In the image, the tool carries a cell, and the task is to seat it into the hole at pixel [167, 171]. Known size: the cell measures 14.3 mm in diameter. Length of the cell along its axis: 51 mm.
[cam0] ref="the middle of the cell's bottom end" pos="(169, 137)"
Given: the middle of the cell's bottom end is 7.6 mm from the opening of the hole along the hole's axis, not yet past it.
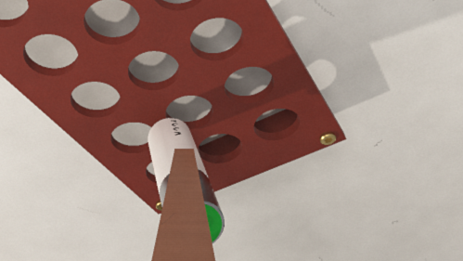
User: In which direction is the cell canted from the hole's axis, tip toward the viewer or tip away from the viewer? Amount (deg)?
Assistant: 22° away
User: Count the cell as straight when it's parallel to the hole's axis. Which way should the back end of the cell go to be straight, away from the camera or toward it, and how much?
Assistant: Away from the camera, 22 degrees.
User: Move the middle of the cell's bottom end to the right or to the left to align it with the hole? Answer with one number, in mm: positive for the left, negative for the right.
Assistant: 1.4
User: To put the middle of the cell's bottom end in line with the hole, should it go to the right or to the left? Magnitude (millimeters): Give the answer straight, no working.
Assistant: 1.4 mm left
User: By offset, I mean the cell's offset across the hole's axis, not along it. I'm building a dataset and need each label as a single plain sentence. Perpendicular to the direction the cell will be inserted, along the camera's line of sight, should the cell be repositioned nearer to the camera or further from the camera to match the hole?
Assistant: It should be repositioned further from the camera.
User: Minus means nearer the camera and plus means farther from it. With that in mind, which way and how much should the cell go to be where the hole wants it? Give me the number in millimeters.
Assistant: +27.5 mm
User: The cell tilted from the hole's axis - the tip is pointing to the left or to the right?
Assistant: left
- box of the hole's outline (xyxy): [145, 157, 188, 184]
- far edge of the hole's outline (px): (168, 184)
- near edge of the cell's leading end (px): (167, 117)
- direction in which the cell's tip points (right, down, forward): [-0.14, -0.32, 0.94]
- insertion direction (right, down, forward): [-0.06, -0.66, 0.75]
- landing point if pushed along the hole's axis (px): (168, 120)
